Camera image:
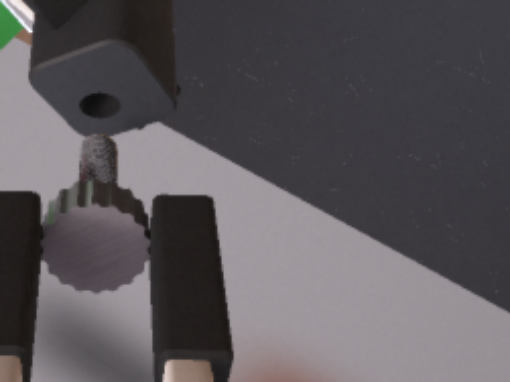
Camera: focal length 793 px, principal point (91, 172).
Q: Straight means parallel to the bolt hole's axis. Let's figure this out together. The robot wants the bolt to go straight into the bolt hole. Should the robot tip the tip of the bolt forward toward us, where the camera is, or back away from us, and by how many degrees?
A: Forward toward us, 26 degrees.
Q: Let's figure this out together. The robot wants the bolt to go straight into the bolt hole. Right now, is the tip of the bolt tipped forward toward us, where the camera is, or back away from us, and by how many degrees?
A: Back away from us, 26 degrees.
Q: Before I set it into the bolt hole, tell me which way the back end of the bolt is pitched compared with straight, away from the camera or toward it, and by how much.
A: Toward the camera by 26°
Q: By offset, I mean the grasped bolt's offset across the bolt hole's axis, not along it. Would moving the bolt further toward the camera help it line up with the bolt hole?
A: Yes
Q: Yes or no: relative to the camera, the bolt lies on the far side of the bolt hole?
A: Yes
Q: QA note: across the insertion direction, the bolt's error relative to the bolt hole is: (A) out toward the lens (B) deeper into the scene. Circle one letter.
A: B
